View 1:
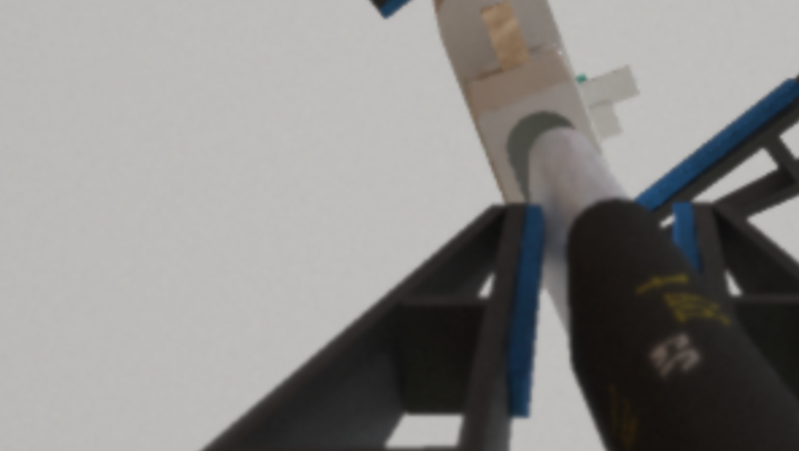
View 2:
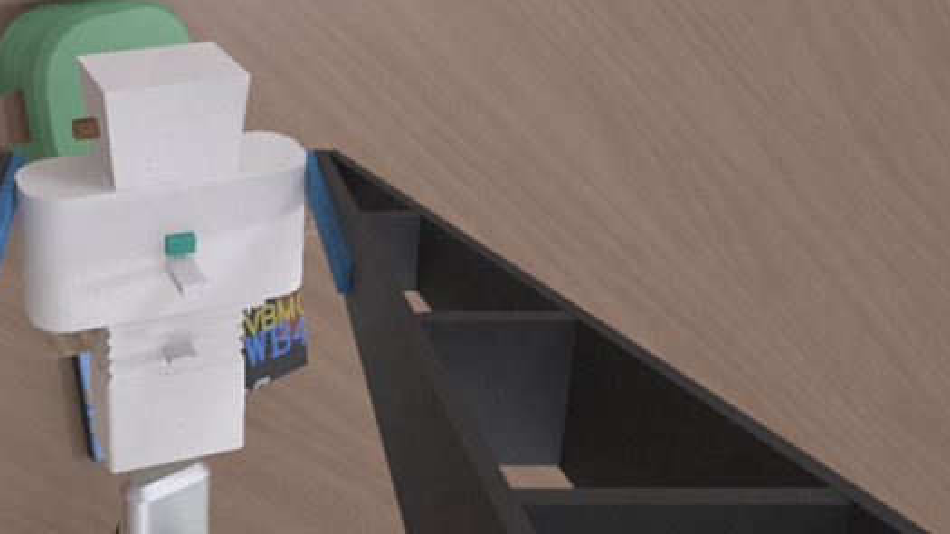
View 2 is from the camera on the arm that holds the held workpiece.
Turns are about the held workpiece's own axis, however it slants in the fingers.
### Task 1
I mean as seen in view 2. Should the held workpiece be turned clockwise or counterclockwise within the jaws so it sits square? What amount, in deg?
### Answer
17.0 deg clockwise
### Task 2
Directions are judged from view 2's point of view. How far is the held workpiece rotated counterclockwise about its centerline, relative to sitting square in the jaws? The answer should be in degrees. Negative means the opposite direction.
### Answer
17.0
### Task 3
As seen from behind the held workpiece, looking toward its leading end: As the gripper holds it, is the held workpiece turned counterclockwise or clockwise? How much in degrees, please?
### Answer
17.0 deg counterclockwise
